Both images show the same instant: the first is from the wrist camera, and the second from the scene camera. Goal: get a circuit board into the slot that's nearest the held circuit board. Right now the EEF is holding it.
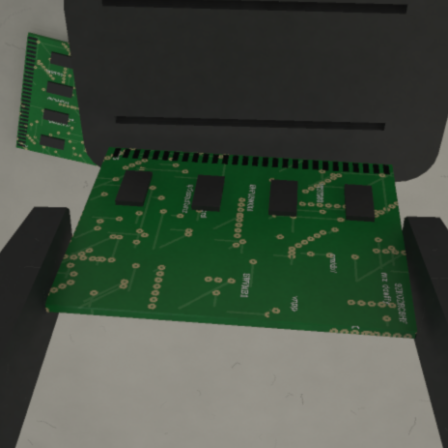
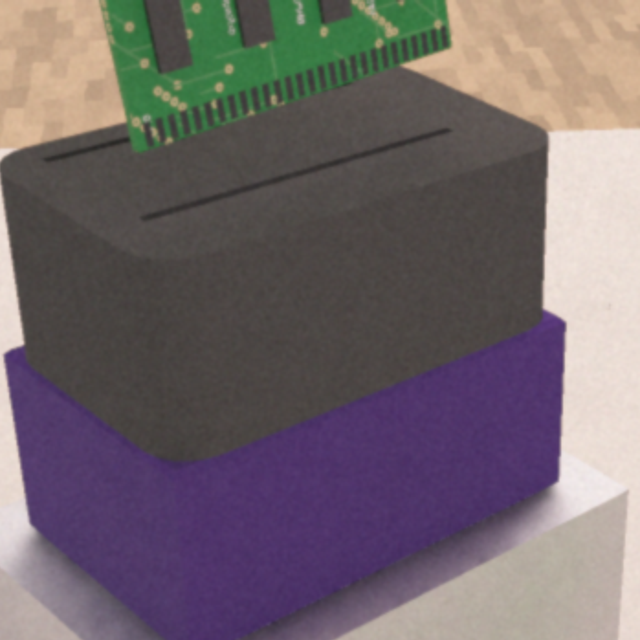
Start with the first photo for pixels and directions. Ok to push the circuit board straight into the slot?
Not yet. Tilt the circuit board's rear end 3.5 degrees right and 7.2 degrees away from the camera, pivoting on its leading end. Then slide it straight in.

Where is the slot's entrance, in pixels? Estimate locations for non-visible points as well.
[249, 123]

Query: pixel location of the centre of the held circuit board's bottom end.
[249, 158]

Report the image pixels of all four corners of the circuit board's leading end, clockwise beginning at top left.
[113, 146], [388, 163], [386, 170], [113, 153]

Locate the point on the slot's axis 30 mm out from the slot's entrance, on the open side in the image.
[248, 218]

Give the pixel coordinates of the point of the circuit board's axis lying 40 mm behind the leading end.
[233, 285]

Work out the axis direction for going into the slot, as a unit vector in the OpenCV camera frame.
[0.02, -0.71, 0.70]

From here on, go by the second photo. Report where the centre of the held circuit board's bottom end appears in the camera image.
[303, 96]

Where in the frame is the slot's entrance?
[306, 171]

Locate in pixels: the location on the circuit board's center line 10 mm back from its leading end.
[291, 30]

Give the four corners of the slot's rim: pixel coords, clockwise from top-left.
[141, 216], [443, 128], [451, 131], [148, 220]

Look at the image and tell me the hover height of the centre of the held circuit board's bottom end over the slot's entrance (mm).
12.1 mm

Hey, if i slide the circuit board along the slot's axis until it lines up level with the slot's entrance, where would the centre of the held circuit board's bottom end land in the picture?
[306, 171]

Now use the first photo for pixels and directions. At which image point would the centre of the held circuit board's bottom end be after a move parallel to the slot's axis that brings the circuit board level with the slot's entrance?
[249, 123]
